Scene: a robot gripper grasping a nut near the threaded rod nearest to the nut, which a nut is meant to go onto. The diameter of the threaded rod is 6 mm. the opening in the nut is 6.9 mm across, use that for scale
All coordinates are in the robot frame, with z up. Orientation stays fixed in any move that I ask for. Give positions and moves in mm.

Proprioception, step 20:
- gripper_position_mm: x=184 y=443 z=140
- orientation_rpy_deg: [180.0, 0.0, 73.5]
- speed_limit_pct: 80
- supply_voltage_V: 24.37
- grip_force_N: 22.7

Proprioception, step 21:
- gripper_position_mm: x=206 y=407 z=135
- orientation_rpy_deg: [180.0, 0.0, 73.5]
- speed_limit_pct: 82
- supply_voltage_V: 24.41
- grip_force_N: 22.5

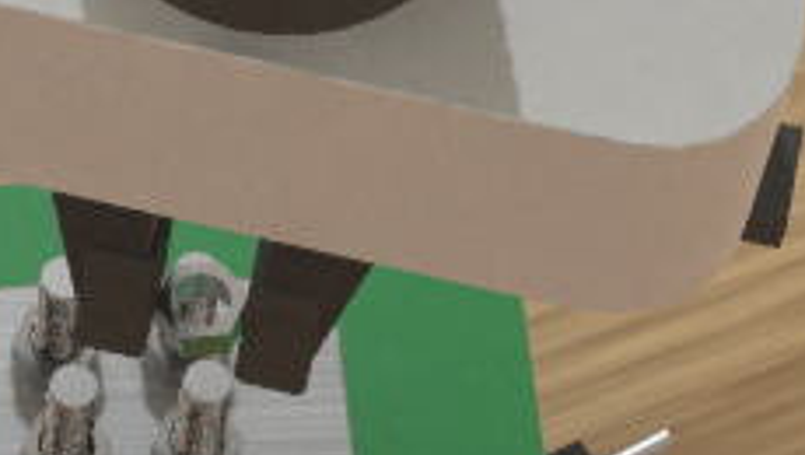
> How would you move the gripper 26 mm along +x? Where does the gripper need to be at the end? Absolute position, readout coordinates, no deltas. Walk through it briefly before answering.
Now at x=206 y=407 z=135
Move by x=26 y=0 z=0
x: 206 + 26 = 232
y: 407 + 0 = 407
z: 135 + 0 = 135
Answer: x=232 y=407 z=135
